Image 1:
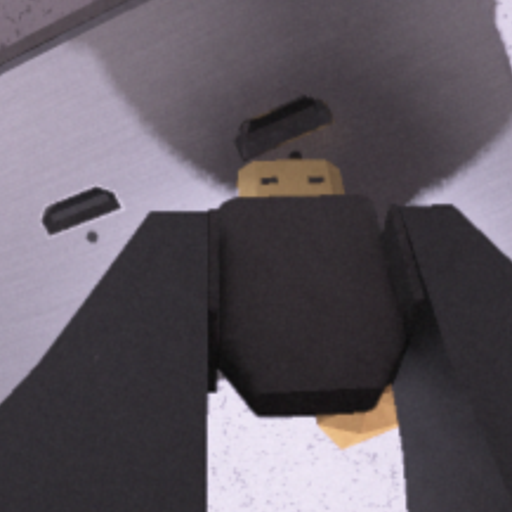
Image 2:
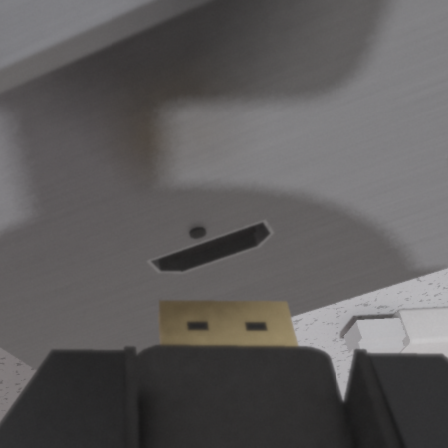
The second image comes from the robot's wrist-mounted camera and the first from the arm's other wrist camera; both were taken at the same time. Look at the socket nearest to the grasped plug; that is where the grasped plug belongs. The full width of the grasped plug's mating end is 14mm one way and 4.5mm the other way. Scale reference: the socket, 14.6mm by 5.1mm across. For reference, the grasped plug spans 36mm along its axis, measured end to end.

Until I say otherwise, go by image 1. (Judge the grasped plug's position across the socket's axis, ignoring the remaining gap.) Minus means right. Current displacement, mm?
-2 mm

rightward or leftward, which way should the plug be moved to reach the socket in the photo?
leftward

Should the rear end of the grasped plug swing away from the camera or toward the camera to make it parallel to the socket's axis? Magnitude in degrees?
21° toward

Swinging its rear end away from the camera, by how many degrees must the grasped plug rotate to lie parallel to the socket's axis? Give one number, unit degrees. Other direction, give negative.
-21

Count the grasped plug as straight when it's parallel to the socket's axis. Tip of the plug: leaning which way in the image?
Left

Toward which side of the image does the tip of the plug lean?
Left

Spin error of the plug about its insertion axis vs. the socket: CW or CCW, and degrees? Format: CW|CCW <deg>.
CW 27

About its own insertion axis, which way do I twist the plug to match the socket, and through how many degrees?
Counterclockwise, through 27 degrees.

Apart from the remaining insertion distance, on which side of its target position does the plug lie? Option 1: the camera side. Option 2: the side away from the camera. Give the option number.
2

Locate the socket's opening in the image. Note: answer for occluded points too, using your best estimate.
(281, 125)

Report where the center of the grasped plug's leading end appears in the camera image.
(288, 171)

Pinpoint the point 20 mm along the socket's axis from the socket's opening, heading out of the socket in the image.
(275, 171)

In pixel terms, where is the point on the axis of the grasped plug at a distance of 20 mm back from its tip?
(303, 284)

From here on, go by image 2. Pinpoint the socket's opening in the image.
(212, 250)

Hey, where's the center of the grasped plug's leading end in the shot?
(221, 314)

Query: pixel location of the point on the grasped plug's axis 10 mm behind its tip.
(231, 381)

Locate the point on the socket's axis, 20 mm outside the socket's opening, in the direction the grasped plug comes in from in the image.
(249, 408)

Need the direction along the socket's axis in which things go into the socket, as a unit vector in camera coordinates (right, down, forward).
[-0.12, -0.79, 0.60]

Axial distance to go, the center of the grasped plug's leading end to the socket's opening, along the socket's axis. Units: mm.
10 mm

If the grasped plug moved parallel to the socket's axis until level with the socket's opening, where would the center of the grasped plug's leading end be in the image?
(203, 236)

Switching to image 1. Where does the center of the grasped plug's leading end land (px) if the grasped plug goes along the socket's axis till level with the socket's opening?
(290, 148)
